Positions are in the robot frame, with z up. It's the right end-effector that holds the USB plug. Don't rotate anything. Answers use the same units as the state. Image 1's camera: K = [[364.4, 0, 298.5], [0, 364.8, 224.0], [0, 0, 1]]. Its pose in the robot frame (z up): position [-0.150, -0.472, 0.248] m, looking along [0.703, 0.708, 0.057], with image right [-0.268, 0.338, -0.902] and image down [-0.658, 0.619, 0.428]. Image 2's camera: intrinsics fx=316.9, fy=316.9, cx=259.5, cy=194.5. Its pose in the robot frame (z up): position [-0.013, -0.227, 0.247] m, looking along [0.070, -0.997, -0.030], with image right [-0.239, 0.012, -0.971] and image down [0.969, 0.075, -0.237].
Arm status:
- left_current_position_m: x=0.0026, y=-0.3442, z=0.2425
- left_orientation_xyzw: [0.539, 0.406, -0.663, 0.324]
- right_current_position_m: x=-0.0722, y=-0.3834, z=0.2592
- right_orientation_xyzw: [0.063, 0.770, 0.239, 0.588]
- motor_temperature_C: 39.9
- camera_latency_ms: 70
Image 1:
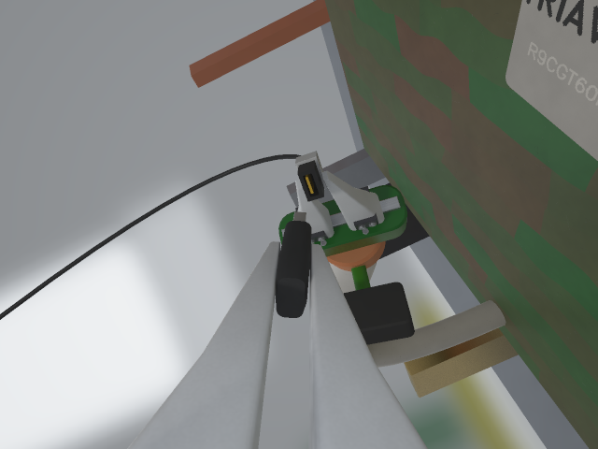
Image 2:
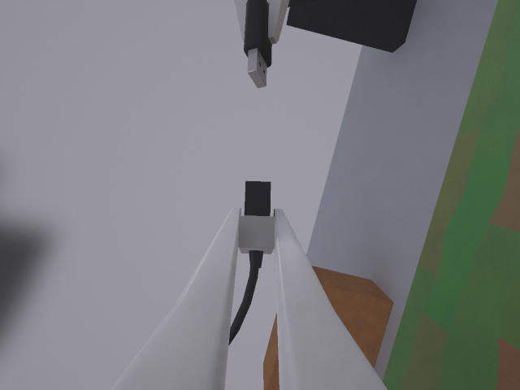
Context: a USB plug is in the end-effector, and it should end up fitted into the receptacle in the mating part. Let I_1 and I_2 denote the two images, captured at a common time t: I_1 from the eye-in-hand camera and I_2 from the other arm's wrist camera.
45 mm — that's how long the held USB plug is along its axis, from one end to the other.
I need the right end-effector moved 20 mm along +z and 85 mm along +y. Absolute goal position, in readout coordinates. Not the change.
x=-0.0722, y=-0.2984, z=0.2792
